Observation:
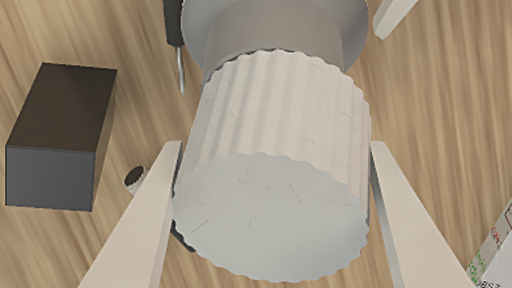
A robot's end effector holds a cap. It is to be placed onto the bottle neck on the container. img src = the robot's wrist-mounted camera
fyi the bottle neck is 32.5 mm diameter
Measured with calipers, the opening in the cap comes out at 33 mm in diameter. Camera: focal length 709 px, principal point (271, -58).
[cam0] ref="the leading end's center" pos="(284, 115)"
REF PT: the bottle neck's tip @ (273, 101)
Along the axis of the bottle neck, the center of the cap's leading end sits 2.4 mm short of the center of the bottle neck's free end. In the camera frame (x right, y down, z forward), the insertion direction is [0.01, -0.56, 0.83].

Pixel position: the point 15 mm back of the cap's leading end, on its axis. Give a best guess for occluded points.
(276, 169)
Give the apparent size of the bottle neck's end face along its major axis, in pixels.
141
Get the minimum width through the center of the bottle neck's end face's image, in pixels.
99
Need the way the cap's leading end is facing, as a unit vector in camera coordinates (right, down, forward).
[0.13, -0.52, 0.84]
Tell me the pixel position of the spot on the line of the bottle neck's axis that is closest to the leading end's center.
(273, 109)
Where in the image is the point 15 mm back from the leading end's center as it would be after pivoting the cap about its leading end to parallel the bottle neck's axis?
(284, 172)
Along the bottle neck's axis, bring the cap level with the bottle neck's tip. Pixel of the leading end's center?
(284, 107)
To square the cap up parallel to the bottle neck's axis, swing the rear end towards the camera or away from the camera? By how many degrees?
2° away
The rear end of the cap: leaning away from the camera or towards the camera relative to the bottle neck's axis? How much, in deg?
2° towards
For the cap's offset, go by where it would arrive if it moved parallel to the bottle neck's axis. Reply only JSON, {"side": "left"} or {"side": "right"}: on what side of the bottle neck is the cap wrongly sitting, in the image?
{"side": "right"}
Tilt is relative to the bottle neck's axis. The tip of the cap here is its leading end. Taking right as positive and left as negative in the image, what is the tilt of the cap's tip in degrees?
7°
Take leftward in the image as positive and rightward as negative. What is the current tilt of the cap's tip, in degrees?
-7°
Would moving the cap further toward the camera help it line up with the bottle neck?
Yes
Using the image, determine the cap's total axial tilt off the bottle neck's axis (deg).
7
